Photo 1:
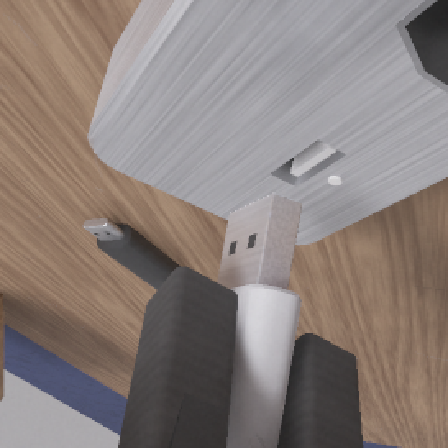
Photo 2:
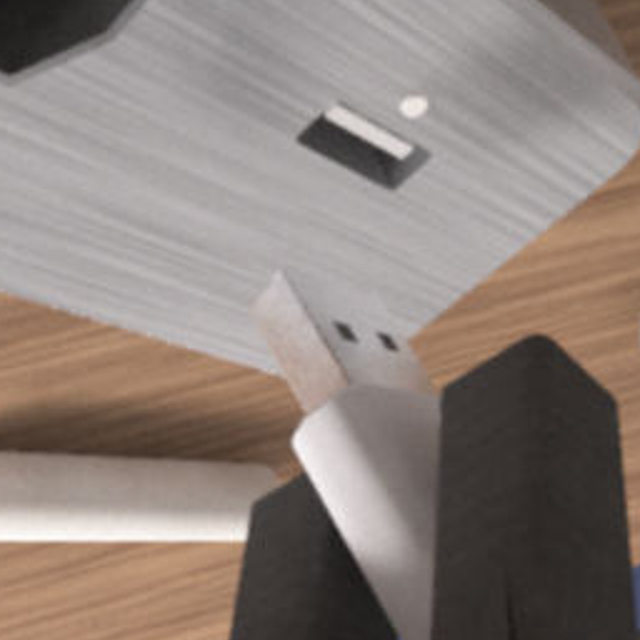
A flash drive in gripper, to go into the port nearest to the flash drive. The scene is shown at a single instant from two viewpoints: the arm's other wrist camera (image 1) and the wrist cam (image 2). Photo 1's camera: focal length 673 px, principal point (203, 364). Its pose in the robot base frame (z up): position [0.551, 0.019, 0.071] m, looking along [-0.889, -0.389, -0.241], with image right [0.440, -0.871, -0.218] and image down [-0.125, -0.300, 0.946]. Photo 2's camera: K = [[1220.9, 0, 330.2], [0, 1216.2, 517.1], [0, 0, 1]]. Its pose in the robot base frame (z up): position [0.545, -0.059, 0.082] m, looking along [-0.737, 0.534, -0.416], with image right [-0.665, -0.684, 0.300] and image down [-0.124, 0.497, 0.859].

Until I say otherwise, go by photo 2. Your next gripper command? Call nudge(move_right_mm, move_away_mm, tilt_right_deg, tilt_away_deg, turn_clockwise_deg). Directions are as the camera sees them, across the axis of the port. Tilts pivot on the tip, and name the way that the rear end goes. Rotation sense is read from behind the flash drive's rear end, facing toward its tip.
nudge(8.3, 0.0, -9, -3, 0)
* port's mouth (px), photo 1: (306, 164)
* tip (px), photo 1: (264, 207)
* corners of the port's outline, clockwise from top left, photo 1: (270, 173), (318, 139), (346, 154), (296, 187)
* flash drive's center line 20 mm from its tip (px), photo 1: (238, 356)
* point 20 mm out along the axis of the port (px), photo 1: (280, 291)
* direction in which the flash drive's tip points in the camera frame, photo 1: [0.18, -0.98, 0.09]
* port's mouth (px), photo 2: (366, 147)
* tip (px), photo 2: (314, 300)
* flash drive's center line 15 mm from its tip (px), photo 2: (405, 453)
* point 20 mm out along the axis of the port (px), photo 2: (450, 345)
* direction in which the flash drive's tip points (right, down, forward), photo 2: [-0.45, -0.81, 0.38]
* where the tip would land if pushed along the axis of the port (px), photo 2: (271, 188)
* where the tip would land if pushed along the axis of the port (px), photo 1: (281, 130)
